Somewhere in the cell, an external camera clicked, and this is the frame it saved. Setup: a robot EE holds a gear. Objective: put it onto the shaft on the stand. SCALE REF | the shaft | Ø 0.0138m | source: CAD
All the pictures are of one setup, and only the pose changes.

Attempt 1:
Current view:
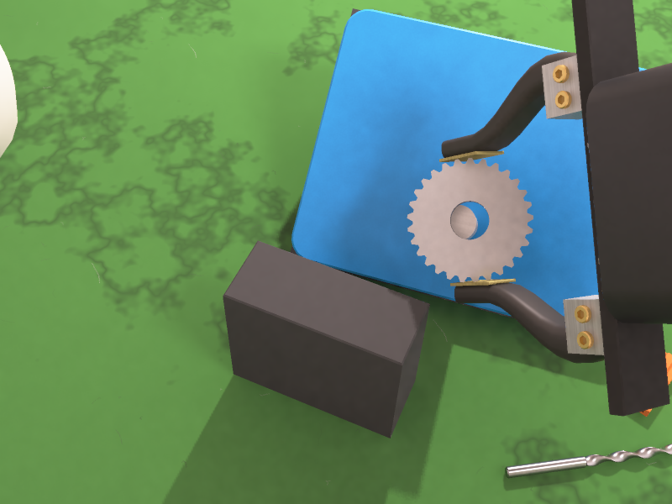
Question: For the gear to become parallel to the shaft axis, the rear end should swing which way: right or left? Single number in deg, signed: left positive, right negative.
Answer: 0

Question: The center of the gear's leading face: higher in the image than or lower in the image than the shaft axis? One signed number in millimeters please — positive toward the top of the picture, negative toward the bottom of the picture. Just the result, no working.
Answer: 1

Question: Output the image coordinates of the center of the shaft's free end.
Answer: (458, 222)

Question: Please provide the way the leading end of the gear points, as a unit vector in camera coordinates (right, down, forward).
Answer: [0.18, 0.00, 0.98]

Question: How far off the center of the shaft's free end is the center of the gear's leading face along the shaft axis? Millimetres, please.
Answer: Unclear from nearly end-on: about 2 to 37 mm. A look from the side would help.

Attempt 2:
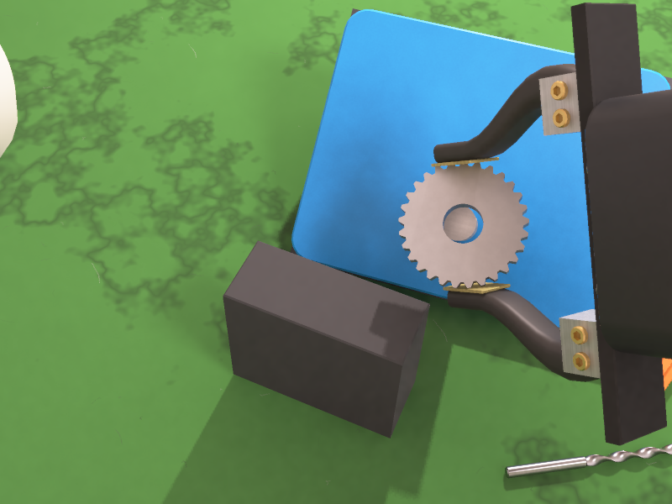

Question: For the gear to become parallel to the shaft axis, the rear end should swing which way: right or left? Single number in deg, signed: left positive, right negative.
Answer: 0

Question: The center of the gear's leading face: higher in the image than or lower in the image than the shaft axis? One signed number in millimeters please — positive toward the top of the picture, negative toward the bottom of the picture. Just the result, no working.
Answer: -2

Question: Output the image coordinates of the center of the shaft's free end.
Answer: (458, 222)

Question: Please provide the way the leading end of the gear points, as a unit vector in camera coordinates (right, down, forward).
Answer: [0.18, 0.13, 0.97]

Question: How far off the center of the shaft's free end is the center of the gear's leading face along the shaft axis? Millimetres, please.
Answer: Unclear from nearly end-on: about 13 to 48 mm. A look from the side would help.

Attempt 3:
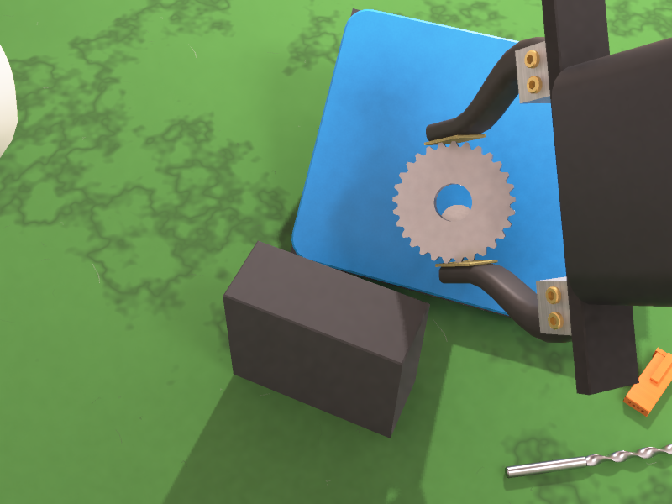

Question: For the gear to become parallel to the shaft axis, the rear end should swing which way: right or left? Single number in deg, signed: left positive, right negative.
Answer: -3

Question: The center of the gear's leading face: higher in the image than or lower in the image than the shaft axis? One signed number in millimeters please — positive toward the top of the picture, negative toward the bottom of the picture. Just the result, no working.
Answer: 7

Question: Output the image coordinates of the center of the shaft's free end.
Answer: (458, 222)

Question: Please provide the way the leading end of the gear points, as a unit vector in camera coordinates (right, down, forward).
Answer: [0.23, -0.03, 0.97]

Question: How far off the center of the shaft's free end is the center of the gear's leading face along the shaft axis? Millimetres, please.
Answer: Unclear from nearly end-on: about 0 to 31 mm. A look from the side would help.

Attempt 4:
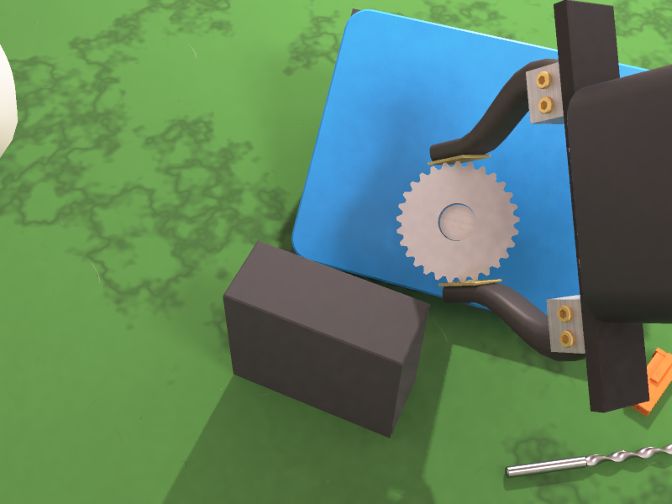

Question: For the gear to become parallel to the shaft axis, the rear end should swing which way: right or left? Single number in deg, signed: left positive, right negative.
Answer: 0

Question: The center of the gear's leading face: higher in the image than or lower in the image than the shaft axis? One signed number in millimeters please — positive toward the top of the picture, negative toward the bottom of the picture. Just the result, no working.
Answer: 0

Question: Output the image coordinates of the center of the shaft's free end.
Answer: (458, 222)

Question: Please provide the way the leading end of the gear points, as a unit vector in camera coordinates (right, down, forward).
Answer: [0.18, 0.00, 0.98]

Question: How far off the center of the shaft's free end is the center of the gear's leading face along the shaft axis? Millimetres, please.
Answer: Unclear from nearly end-on: about 0 to 30 mm. A look from the side would help.
